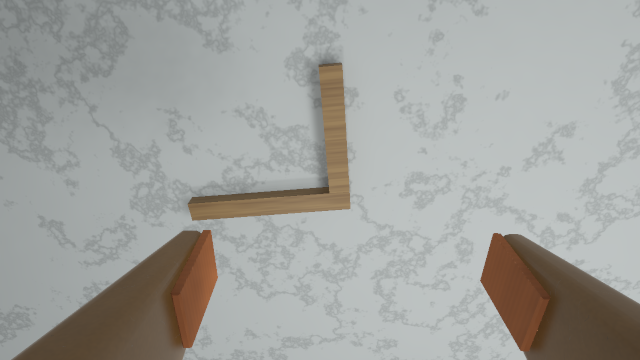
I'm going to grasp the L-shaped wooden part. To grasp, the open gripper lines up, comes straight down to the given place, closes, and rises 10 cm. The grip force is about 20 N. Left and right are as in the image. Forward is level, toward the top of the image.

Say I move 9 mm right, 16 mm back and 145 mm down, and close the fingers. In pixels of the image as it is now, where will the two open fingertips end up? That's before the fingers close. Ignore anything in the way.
(286, 138) and (405, 140)

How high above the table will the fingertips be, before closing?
7 mm

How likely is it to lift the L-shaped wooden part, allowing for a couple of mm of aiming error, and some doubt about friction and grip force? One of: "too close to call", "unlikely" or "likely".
likely

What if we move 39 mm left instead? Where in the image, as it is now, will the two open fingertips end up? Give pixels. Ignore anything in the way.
(84, 254) and (355, 257)

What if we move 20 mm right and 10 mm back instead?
(282, 279) and (542, 282)
